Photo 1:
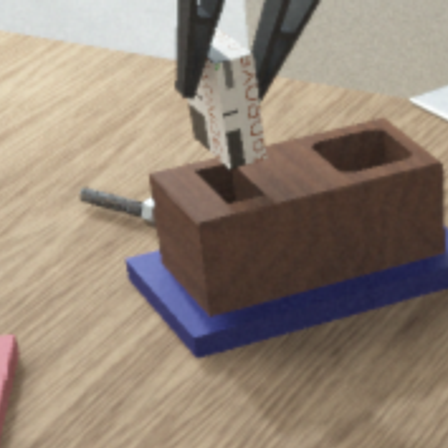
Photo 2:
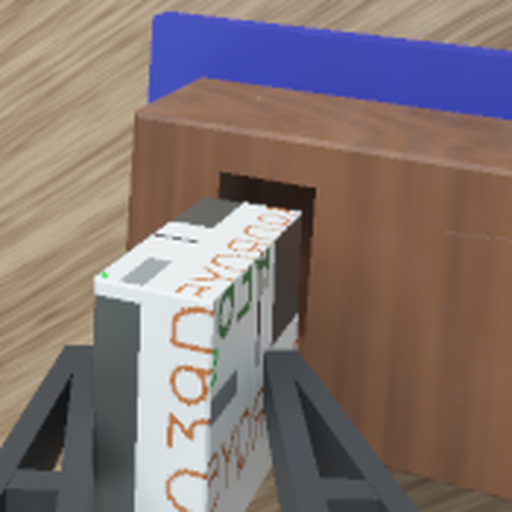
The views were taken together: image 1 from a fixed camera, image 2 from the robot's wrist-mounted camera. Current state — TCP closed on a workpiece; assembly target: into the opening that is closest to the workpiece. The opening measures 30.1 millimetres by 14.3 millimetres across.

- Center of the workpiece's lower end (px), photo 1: [230, 148]
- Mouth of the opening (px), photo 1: [229, 182]
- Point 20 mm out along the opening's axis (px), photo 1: [223, 126]
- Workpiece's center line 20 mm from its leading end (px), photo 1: [221, 91]
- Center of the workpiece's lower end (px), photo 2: [249, 310]
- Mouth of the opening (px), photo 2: [259, 280]
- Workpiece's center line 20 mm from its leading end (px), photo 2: [198, 368]
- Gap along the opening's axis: 11.7 mm
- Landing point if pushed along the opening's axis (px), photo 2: [270, 282]
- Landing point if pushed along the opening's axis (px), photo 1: [233, 181]
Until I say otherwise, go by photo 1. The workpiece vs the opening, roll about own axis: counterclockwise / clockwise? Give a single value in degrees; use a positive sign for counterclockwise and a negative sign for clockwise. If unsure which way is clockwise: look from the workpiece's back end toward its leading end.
2
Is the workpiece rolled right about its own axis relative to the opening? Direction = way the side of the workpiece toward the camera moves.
Yes
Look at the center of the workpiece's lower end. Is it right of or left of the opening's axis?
Right
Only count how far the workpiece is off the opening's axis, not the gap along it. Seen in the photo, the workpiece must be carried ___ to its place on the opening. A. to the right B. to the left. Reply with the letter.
B
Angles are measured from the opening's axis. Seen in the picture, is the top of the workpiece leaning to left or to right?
left
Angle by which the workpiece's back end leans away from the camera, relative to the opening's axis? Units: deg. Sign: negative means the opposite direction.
-1
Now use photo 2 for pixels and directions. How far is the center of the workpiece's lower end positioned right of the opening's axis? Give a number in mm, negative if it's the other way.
1.6
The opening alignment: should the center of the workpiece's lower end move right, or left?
Left
